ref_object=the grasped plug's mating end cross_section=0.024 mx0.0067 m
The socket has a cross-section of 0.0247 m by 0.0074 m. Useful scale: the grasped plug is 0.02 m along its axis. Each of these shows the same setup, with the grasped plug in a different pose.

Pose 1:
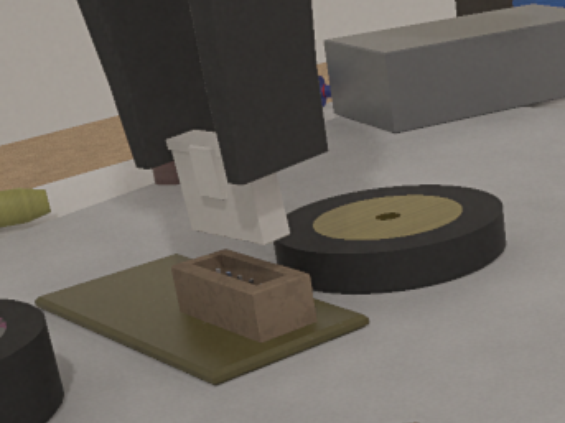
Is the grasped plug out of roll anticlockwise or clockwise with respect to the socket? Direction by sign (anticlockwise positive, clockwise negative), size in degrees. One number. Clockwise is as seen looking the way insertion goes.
4.9
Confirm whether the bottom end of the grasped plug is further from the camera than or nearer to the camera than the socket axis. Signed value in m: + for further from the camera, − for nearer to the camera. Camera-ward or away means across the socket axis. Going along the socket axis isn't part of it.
0.001
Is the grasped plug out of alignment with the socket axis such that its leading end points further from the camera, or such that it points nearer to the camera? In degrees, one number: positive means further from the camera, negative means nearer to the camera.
1.7
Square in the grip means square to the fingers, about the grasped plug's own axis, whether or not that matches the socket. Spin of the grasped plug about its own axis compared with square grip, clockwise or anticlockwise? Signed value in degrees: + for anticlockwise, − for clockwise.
0.0
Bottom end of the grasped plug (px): (240, 232)
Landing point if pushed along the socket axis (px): (246, 265)

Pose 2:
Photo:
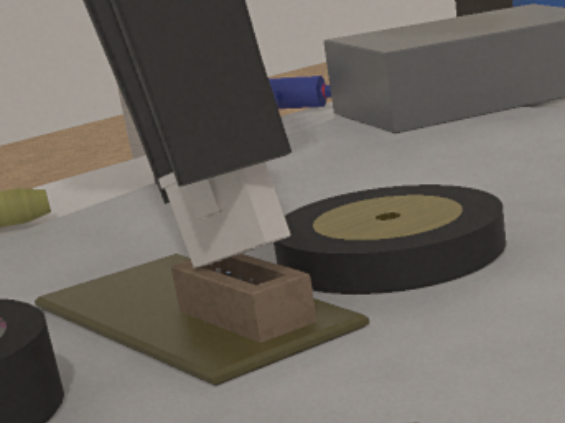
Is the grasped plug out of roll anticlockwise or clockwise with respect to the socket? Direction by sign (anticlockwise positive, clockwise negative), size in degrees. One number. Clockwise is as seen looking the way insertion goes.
10.7
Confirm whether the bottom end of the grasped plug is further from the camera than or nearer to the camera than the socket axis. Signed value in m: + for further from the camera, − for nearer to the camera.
-0.003
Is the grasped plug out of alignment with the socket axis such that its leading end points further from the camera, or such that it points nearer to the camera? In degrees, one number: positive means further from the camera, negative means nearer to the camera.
-18.0
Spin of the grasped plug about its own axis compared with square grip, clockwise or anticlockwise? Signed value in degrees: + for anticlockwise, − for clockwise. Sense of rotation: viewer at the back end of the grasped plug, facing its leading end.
29.9
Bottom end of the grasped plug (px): (241, 252)
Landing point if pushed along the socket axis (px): (245, 272)

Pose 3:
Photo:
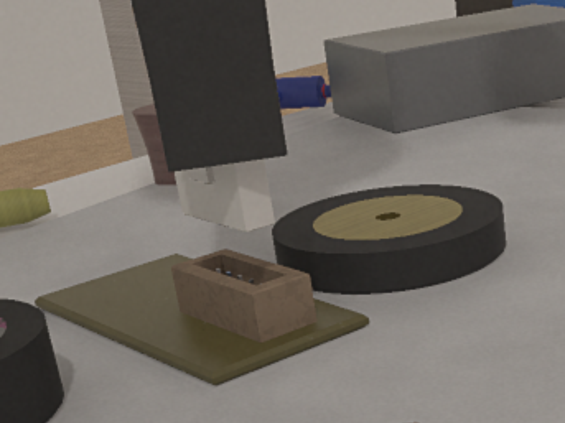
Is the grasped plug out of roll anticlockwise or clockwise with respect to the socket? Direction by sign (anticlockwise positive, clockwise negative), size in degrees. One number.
0.0
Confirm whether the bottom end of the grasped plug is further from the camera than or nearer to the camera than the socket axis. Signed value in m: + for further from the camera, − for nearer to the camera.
0.000
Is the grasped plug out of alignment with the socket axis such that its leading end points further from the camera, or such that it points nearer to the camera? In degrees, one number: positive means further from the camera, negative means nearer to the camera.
0.2
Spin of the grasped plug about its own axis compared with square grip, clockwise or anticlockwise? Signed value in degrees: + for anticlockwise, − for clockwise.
29.3
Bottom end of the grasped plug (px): (227, 219)
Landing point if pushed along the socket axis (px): (237, 269)

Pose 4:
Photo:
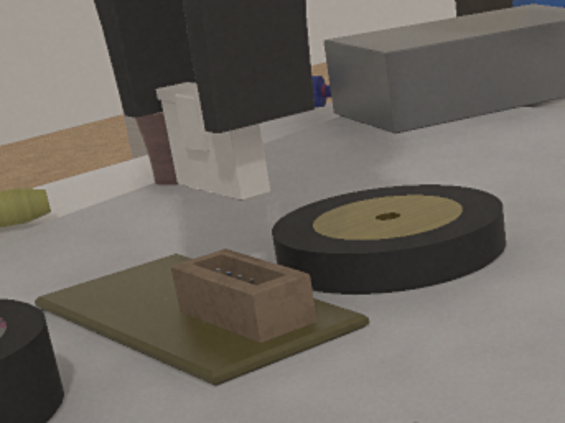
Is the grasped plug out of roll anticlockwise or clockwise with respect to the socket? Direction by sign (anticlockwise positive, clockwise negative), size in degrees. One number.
0.0
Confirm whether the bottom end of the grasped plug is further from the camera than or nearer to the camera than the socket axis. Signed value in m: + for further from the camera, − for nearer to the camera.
0.000
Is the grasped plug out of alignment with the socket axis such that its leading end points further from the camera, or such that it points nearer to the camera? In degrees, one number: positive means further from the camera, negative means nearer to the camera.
0.0
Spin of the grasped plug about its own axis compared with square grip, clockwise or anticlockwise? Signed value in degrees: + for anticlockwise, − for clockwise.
0.0
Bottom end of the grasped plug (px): (223, 188)
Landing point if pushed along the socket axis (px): (238, 269)

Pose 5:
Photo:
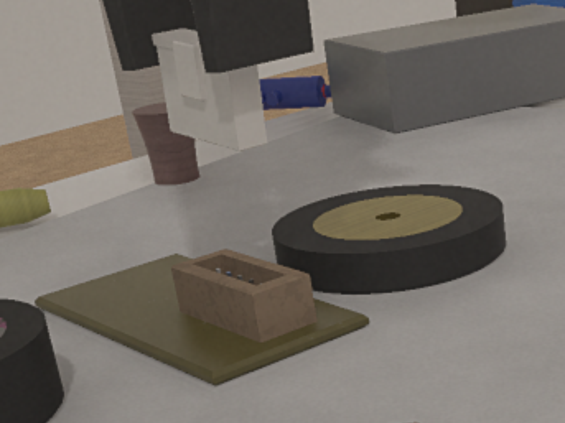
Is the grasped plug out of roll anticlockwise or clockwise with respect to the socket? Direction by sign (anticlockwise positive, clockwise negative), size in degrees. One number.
1.9
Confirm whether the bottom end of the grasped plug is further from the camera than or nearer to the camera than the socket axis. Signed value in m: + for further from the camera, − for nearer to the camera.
0.004
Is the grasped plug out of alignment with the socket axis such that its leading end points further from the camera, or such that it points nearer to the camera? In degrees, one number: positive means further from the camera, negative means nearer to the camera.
3.3
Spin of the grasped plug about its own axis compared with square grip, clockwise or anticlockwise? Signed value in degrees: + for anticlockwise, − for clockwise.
0.0
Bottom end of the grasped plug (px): (218, 138)
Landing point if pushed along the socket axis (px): (241, 263)

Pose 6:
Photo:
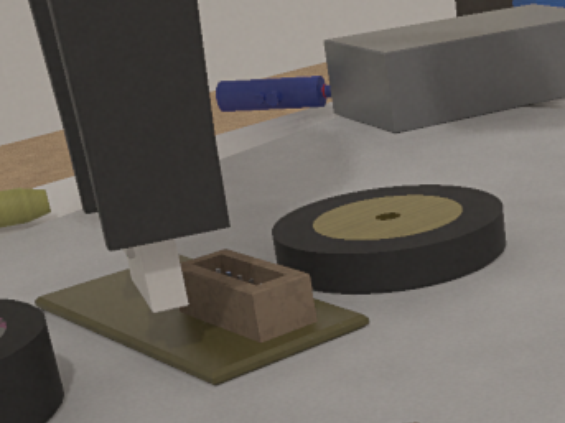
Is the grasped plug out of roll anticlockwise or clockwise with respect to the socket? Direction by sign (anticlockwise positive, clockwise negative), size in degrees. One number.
-19.1
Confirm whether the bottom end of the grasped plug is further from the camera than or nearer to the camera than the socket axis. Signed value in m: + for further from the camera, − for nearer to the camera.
-0.008
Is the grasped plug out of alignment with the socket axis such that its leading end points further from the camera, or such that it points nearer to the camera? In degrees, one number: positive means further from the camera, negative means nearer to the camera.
-0.2
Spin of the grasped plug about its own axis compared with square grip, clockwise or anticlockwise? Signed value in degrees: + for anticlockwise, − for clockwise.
0.0
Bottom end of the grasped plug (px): (159, 292)
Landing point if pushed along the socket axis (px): (159, 295)

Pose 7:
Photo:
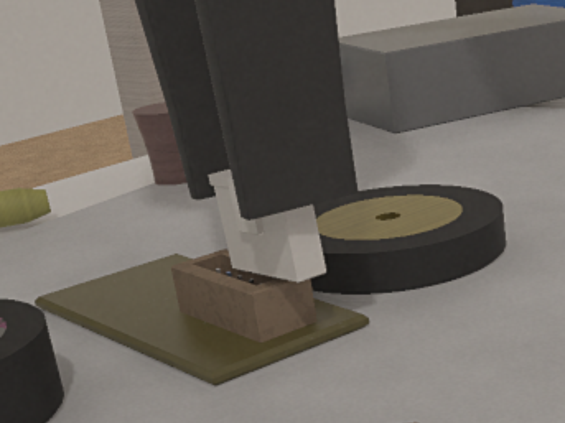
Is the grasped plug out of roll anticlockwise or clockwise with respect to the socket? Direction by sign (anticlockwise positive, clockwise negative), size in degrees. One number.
-0.7
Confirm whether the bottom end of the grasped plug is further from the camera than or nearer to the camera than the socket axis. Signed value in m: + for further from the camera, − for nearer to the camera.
-0.011
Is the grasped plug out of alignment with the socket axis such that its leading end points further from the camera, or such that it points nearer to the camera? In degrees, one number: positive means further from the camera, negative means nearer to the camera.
-3.6
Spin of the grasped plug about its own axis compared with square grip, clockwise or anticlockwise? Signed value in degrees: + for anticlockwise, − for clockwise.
11.9
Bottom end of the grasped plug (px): (278, 271)
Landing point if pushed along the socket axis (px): (280, 279)

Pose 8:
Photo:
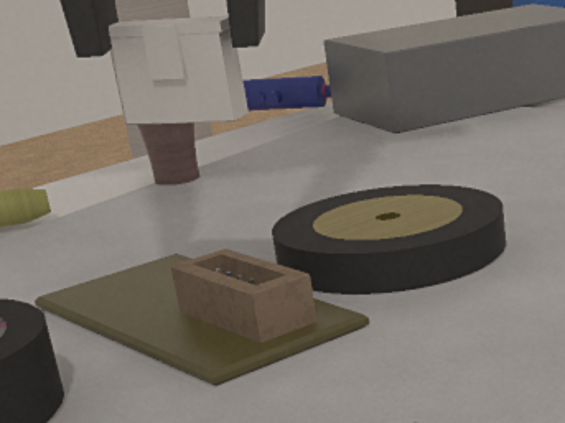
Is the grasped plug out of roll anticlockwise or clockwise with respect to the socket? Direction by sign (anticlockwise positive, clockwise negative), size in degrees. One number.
32.0
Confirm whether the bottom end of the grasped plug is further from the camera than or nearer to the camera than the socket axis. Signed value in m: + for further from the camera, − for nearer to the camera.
0.012
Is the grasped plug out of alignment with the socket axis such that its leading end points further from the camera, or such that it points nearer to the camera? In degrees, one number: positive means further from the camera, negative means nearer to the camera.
0.0
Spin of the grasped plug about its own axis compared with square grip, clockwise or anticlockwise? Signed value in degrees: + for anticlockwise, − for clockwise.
-20.3
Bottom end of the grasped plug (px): (188, 119)
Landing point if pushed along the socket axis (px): (214, 256)
